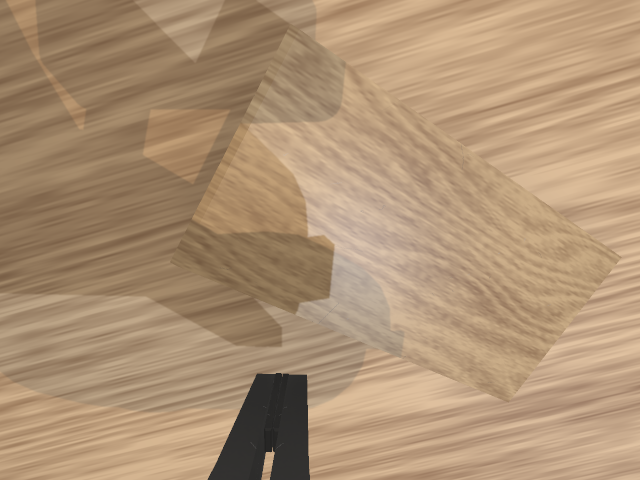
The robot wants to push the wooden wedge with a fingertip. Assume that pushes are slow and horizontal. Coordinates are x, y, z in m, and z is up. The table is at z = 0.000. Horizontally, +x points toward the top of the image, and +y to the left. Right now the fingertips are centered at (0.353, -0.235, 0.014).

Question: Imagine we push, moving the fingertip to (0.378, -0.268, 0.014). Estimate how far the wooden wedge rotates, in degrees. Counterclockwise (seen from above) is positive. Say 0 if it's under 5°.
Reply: 20

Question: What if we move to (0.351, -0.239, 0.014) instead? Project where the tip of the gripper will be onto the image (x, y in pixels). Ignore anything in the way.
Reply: (295, 387)
